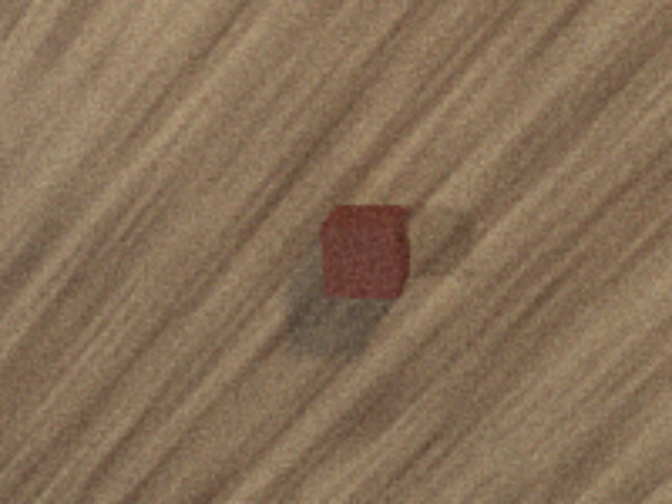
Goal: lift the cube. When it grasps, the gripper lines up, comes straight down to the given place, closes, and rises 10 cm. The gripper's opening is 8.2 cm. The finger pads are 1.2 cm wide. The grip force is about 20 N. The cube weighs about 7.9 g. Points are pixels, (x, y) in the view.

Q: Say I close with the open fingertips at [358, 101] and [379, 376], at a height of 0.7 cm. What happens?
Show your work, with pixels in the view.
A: Way in: clear.
The fingers overlap it by 1.3 cm from their tips.
Width at the pads: 2.0 cm
Once gripped, the pads press on it head-on.
Weight: about 7.9 g
Center of mass: [366, 251], 0.0 cm horizontally from the middle of where it's gripped
The pads can hold that.
Answer: It's held firmly, and lifts cleanly.
